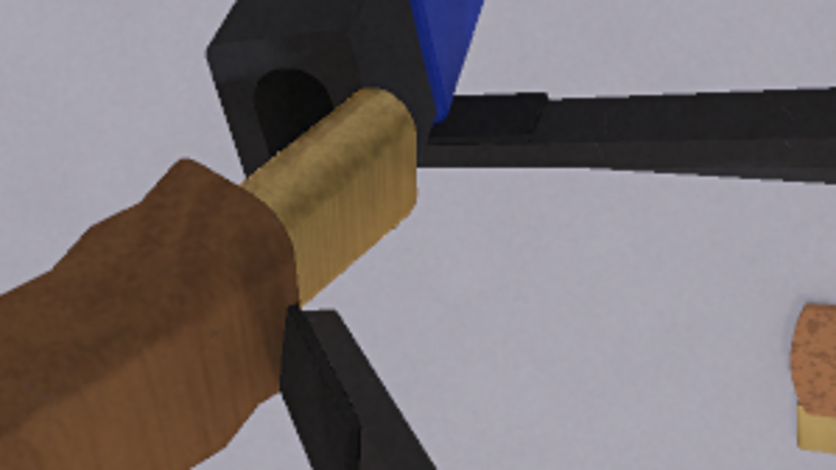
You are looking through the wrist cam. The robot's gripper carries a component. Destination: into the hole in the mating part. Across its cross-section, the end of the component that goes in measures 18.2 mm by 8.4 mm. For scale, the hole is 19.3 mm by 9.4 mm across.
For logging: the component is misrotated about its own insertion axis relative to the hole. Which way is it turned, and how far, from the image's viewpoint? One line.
clockwise 15 degrees

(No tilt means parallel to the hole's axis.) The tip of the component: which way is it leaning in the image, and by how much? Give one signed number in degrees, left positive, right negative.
-24°

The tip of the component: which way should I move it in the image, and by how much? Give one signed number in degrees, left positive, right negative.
24°

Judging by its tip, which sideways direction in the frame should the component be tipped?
Left

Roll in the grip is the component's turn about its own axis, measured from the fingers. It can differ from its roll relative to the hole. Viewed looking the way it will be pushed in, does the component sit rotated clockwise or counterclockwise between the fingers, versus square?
counterclockwise

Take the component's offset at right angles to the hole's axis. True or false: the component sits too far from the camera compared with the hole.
False

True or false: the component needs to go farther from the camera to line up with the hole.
True

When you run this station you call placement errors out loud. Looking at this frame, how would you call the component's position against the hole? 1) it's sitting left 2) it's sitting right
2

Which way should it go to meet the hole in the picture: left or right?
Left

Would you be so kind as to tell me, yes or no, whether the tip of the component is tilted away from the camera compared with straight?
No

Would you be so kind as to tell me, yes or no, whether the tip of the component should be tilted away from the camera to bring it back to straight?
Yes

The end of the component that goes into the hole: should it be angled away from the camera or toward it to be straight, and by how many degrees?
Away from the camera, 18°
